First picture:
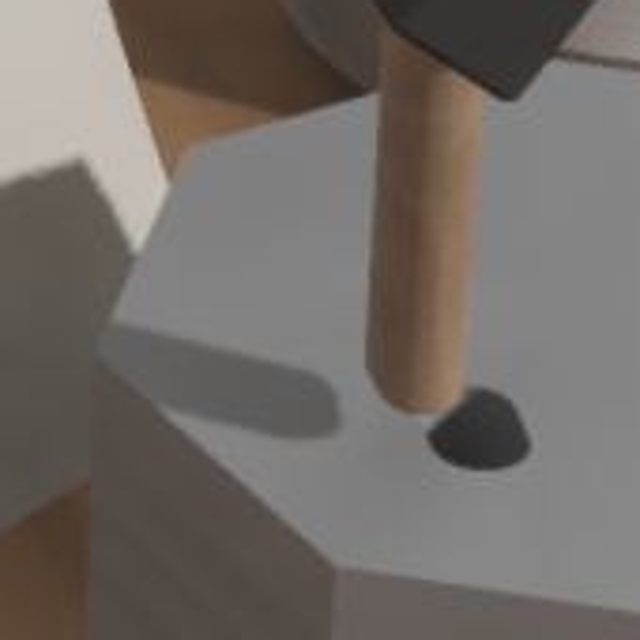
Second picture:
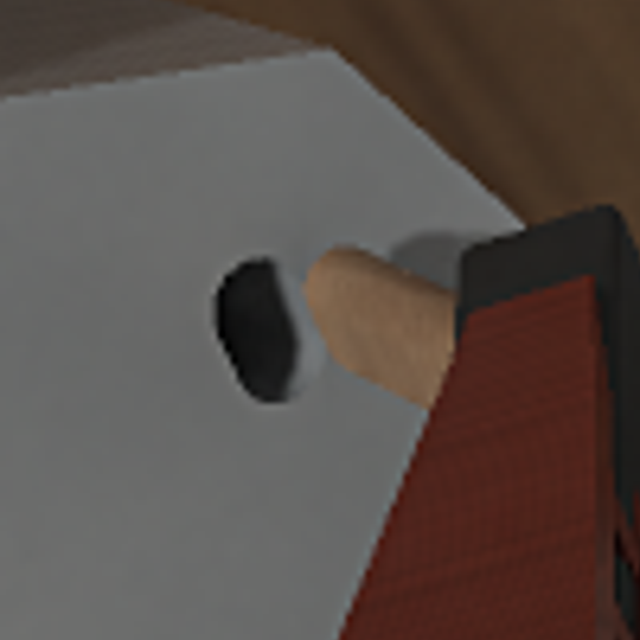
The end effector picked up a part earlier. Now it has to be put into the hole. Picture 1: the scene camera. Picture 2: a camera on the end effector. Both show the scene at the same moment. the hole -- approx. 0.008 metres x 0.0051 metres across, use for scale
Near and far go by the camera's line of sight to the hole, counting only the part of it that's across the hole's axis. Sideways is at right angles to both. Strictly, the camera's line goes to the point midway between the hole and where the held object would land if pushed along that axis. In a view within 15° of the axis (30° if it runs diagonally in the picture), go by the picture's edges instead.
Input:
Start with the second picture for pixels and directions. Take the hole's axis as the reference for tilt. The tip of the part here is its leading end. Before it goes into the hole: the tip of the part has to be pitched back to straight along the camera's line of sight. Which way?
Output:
Away from the lens
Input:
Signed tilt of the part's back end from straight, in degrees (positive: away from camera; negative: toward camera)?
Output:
+2.3°
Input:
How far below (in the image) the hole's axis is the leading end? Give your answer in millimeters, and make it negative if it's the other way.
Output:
-2.7
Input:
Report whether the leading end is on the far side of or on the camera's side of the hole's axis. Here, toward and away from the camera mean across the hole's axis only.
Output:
Far side
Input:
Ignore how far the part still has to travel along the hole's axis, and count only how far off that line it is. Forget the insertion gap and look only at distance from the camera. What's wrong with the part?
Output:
Too far from the camera.
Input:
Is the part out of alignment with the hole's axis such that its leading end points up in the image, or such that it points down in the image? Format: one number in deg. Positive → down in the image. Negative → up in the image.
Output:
-2.0
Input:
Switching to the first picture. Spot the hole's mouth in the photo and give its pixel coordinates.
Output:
[473, 427]
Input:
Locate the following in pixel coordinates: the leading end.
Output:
[412, 383]
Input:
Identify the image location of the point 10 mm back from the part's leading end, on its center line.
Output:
[423, 206]
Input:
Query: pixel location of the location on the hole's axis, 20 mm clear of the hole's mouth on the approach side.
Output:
[503, 80]
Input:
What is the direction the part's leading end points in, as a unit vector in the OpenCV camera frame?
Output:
[-0.04, 0.85, 0.53]
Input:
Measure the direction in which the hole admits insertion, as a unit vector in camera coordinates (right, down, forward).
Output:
[-0.05, 0.82, 0.57]
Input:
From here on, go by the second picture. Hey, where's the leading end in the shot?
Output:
[348, 306]
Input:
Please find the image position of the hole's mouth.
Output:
[269, 331]
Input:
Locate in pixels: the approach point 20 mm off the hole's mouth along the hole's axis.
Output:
[461, 414]
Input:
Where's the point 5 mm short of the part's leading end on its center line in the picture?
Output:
[397, 330]
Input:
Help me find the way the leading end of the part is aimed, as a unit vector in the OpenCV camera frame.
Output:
[-0.53, -0.12, 0.84]
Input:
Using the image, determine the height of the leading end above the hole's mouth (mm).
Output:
2.9
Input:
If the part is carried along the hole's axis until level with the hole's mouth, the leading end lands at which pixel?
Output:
[322, 296]
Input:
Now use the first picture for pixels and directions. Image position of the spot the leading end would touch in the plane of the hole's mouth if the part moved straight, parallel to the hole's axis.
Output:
[408, 432]
